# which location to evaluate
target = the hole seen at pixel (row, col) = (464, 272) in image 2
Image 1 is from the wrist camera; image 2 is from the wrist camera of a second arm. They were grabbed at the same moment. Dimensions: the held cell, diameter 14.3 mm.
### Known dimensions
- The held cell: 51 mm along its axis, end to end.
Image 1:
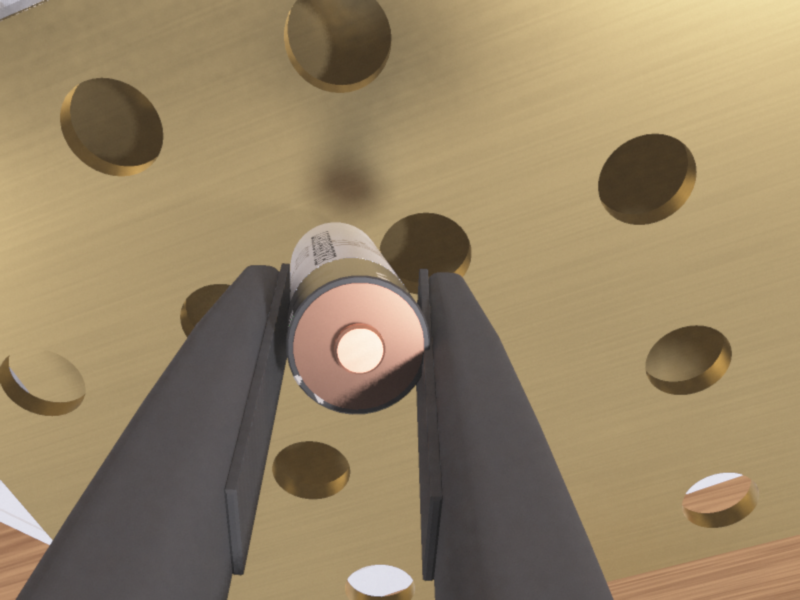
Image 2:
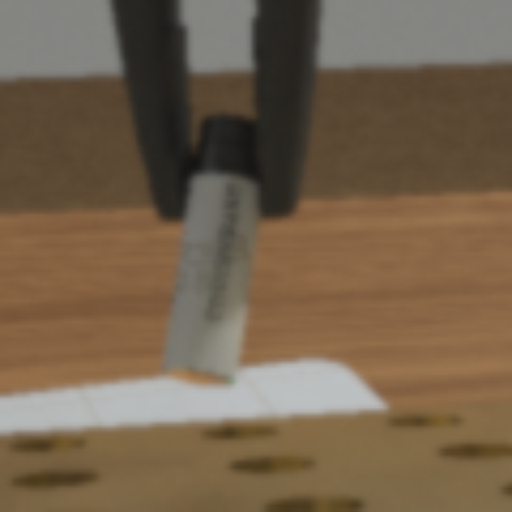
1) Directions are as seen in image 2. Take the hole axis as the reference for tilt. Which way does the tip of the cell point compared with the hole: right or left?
Left
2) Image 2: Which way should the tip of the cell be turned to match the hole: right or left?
Right
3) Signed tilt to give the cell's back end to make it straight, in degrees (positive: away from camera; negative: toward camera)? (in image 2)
-17°
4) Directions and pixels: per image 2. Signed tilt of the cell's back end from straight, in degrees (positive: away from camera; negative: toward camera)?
+17°
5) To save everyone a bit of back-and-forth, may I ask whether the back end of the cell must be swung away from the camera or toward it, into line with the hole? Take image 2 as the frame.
Toward
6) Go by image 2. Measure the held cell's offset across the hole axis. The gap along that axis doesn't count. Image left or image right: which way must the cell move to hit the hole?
Image right
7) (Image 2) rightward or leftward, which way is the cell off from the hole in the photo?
leftward
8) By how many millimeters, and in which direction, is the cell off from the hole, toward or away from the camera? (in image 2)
9.1 mm away from the camera
